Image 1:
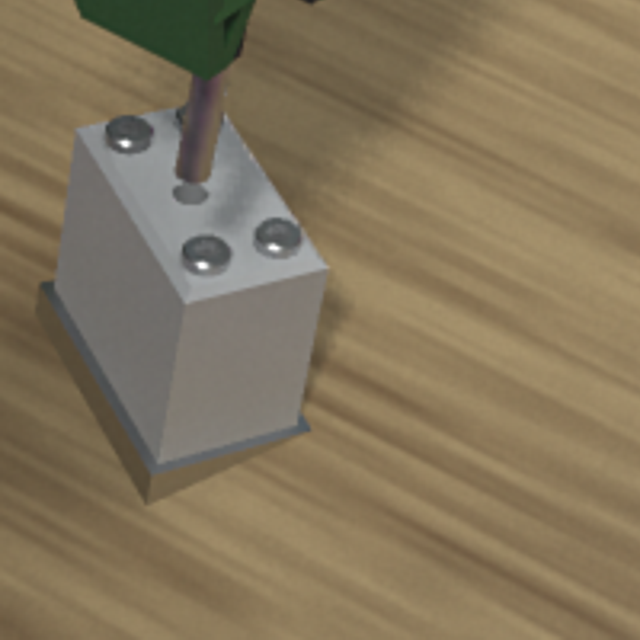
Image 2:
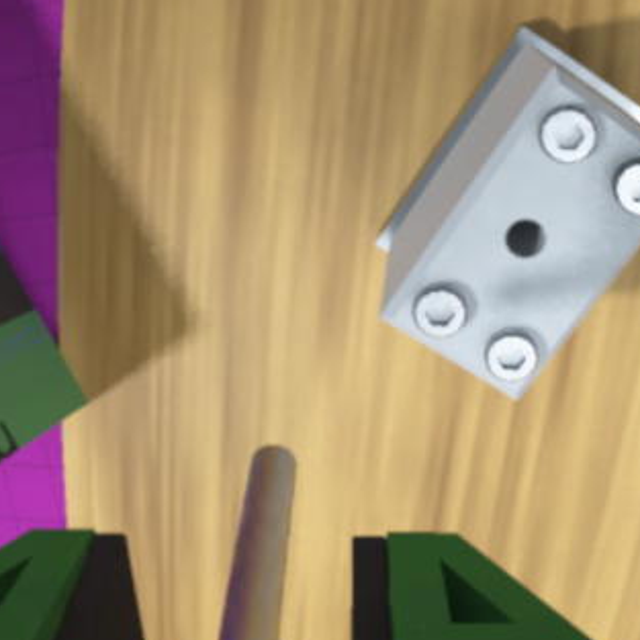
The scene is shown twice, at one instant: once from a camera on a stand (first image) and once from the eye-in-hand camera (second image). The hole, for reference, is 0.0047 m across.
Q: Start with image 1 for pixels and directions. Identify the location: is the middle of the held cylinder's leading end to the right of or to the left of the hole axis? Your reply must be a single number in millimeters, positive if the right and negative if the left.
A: -0.1

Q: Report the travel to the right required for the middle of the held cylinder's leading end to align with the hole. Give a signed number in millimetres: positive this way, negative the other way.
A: 0.1

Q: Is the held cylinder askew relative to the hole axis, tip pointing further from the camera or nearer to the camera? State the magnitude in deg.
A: 4 degrees nearer

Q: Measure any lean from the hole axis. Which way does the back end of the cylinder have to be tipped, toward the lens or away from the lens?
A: Toward the lens

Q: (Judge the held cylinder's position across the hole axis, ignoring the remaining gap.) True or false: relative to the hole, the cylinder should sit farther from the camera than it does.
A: True
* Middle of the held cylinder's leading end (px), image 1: x=192, y=173
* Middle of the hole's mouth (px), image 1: x=190, y=193
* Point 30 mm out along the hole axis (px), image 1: x=218, y=22
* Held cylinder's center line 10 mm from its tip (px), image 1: x=205, y=108
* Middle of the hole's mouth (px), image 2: x=525, y=238
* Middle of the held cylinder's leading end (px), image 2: x=273, y=464
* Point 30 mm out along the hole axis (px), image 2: x=559, y=347
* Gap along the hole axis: 28.7 mm
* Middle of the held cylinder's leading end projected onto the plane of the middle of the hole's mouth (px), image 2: x=310, y=339
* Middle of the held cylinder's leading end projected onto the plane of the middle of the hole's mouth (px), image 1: x=165, y=339

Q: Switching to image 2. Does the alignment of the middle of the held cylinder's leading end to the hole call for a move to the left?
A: No

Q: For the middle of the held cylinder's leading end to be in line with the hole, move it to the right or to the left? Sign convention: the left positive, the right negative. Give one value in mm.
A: -24.7
